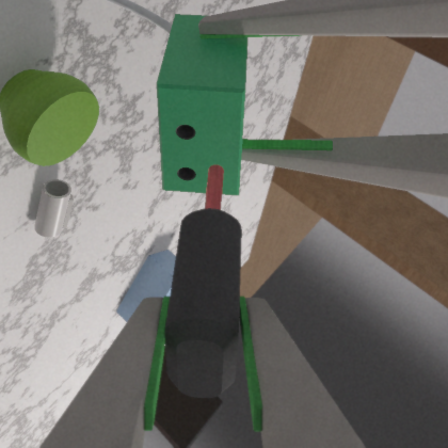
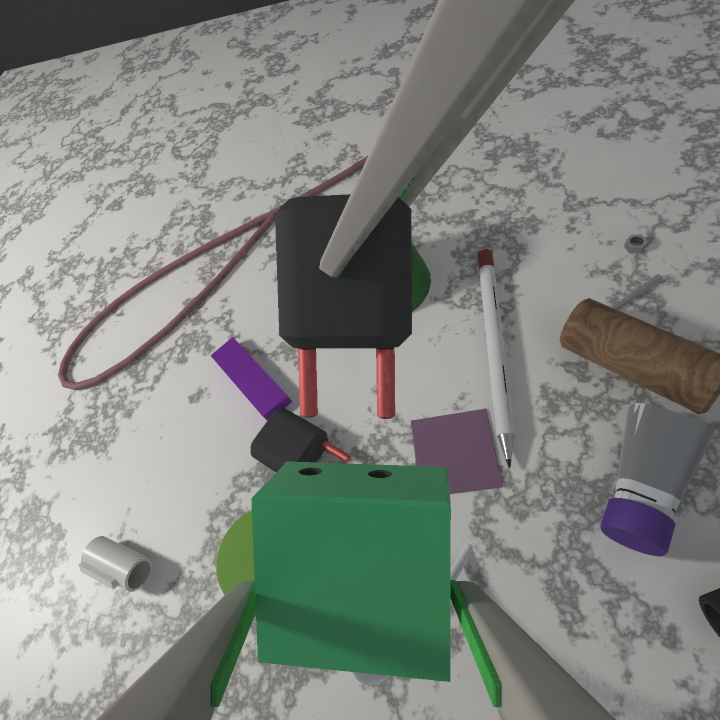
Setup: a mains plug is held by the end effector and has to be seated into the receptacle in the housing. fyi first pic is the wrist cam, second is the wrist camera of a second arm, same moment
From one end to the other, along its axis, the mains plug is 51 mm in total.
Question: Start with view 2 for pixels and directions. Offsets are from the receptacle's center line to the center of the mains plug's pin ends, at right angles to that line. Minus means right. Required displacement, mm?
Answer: 1 mm
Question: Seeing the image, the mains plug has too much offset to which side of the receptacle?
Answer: The right
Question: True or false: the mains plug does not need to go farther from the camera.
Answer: False
